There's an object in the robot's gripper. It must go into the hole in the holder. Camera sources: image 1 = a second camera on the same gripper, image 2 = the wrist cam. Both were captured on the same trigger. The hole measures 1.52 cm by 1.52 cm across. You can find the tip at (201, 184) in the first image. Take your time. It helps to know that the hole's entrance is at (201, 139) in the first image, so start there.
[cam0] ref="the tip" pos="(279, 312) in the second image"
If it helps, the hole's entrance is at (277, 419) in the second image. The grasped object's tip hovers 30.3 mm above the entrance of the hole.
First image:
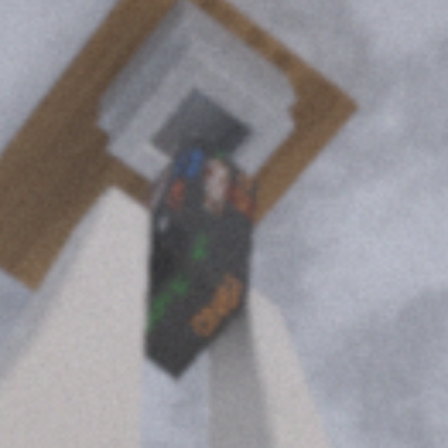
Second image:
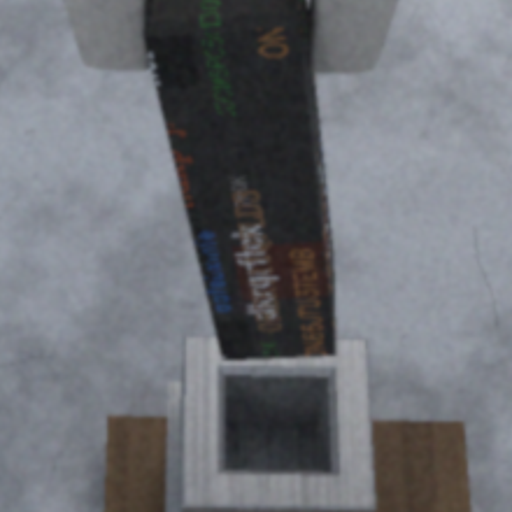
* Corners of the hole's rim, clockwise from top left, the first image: (194, 89), (253, 132), (207, 187), (148, 145)
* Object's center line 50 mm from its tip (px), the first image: (176, 274)
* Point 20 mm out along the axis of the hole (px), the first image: (206, 172)
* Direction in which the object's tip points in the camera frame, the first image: [0.08, -0.25, 0.96]
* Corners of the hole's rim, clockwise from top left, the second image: (224, 371), (328, 373), (332, 468), (224, 467)
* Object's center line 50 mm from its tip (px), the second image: (236, 60)
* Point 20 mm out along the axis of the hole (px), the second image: (288, 353)
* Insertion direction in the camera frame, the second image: [-0.05, 0.46, 0.89]
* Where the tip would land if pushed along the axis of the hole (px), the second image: (264, 417)
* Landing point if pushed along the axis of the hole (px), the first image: (194, 132)
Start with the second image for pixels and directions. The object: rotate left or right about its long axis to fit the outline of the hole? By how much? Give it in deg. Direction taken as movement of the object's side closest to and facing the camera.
Right, 1°
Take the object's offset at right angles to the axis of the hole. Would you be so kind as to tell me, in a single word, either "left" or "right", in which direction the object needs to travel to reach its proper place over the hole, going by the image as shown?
right
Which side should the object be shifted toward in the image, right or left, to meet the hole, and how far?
Right, 2 mm
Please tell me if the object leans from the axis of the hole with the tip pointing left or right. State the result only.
Right
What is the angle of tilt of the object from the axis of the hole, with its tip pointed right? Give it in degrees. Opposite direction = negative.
9
